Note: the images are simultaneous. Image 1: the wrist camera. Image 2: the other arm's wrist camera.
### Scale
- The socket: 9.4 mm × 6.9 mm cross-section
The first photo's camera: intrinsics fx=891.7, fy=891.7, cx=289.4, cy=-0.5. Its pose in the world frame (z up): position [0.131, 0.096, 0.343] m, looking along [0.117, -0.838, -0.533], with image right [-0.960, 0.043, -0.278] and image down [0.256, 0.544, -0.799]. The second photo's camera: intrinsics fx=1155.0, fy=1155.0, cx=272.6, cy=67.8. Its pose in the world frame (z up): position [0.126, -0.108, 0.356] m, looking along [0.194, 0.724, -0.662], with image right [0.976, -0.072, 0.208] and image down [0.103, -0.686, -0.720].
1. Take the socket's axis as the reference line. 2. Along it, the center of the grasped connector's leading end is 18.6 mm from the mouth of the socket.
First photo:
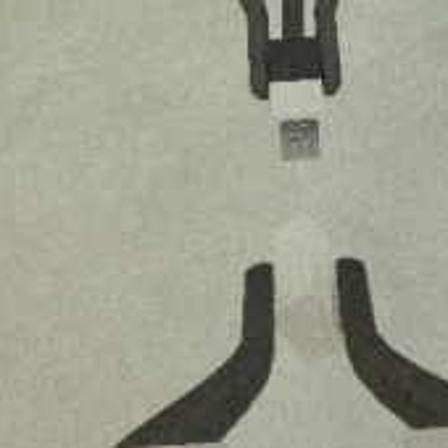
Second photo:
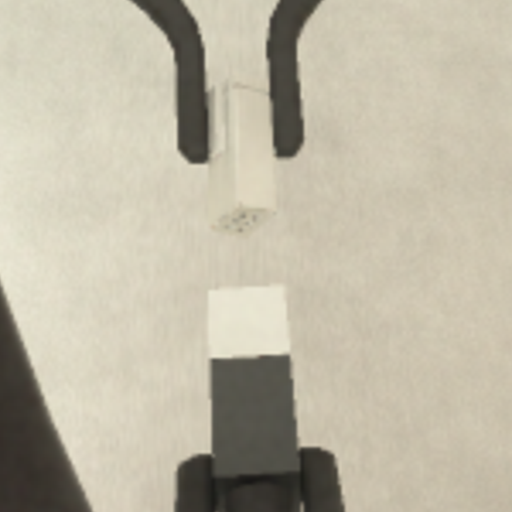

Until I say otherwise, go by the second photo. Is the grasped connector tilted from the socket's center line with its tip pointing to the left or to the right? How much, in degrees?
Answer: Left, 1°
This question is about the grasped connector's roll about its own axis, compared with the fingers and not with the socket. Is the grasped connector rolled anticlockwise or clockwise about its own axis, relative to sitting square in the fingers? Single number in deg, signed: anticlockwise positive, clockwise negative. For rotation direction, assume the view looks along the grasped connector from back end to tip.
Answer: +31
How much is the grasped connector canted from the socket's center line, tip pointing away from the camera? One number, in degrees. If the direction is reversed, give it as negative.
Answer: +11
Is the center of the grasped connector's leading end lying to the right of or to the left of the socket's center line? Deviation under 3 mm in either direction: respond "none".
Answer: none
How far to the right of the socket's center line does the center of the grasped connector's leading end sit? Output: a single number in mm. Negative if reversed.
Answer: 0
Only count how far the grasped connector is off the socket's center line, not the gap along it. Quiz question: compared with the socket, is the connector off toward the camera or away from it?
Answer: Away from it
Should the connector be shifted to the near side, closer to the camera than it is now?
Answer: Yes
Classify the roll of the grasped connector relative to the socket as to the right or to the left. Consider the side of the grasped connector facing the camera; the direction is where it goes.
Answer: Right
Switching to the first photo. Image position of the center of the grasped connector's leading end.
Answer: (305, 240)
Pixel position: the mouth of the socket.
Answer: (299, 140)
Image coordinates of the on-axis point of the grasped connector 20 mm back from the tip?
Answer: (308, 323)
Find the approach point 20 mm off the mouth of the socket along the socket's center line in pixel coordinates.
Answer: (305, 222)
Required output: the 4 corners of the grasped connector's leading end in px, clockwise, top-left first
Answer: (273, 230), (307, 211), (337, 249), (304, 268)
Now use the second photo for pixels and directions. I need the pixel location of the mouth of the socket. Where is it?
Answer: (247, 314)
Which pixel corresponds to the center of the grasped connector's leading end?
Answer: (242, 222)
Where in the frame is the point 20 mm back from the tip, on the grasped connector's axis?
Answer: (238, 101)
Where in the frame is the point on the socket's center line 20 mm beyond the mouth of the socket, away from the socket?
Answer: (240, 190)
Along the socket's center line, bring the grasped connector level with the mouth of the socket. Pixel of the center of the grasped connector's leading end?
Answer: (249, 338)
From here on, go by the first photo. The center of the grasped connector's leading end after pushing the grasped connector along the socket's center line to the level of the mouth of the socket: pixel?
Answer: (300, 162)
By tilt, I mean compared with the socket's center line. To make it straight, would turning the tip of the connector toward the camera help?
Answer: Yes
